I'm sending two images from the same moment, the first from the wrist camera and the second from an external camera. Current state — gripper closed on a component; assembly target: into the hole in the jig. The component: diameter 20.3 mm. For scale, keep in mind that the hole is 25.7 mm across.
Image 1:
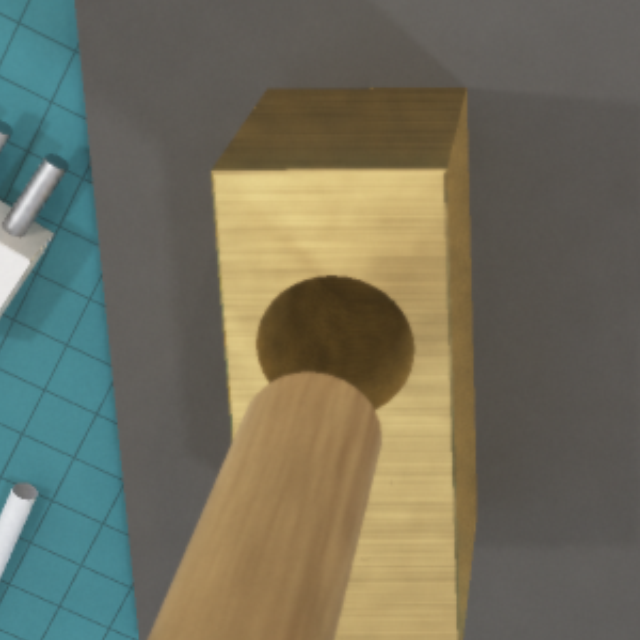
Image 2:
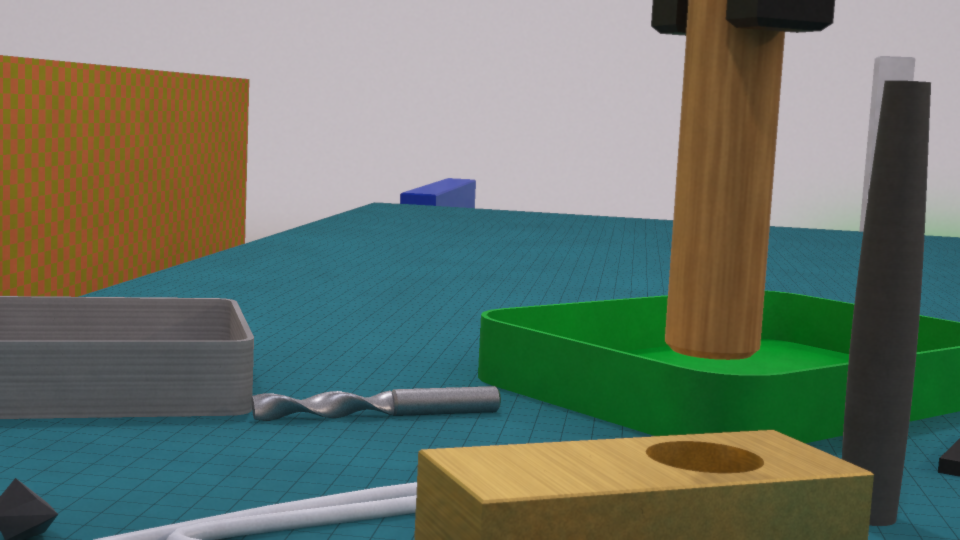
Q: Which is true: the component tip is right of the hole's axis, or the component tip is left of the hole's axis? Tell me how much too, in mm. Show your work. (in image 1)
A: Tip at (314, 428), hole at (335, 348)
Gap along the axis ≈ 23.5 mm
Pushed straight in, it lands at (339, 351)
Its miss has a component of 5.0 px right
Scale that way ≈ 6.19 px/mm
Offset = 5.0 / 6.19 = 0.8 mm
So: right, 0.8 mm
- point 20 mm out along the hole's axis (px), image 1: (313, 412)
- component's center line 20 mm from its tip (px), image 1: (287, 509)
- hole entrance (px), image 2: (704, 456)
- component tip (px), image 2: (711, 351)
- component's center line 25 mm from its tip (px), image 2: (720, 237)
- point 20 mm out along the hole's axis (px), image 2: (711, 367)
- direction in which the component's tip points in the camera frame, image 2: [-0.05, 0.99, 0.13]
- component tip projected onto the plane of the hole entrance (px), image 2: (703, 457)
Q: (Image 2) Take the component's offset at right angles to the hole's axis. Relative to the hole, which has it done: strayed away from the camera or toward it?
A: toward
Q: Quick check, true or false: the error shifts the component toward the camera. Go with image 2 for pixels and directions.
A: True
